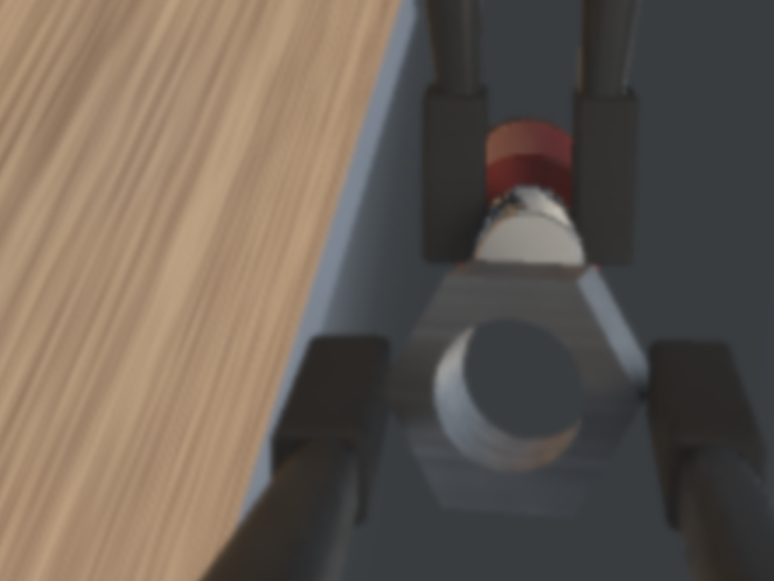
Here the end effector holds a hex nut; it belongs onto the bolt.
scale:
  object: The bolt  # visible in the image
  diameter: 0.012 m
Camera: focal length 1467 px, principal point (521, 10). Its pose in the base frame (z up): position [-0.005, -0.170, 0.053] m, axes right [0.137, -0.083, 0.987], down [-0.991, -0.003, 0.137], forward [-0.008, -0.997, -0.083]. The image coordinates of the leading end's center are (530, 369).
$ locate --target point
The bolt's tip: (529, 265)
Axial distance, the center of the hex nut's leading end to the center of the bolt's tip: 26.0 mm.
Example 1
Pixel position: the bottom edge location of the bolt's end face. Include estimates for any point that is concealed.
(529, 318)
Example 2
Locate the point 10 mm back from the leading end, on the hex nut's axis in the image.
(509, 394)
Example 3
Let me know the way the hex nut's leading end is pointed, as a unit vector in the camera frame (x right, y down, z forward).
[0.18, 0.03, 0.98]
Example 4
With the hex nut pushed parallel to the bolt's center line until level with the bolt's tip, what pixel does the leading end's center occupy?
(529, 307)
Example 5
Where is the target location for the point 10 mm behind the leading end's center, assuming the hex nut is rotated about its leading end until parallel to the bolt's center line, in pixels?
(531, 399)
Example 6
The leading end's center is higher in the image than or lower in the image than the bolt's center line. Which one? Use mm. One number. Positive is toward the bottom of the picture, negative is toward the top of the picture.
+4.6
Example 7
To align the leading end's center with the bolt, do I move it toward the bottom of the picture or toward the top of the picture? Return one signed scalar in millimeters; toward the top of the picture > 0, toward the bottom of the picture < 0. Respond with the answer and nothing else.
+4.6
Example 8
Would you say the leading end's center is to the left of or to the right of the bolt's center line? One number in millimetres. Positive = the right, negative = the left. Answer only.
+0.1
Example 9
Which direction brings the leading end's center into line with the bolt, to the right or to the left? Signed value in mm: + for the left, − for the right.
+0.1
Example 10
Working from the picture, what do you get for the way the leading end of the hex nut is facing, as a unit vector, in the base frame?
[-0.01, -0.99, 0.10]
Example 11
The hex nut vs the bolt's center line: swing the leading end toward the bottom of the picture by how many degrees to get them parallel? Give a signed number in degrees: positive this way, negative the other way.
-2
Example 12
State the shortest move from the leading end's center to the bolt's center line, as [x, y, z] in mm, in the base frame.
[4.5, 0.1, -0.7]
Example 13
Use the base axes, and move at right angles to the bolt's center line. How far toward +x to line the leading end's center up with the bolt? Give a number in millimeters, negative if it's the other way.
+4.5
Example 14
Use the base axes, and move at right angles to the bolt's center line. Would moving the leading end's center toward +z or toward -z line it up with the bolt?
-z
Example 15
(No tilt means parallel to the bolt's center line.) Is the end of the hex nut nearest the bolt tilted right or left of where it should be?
right
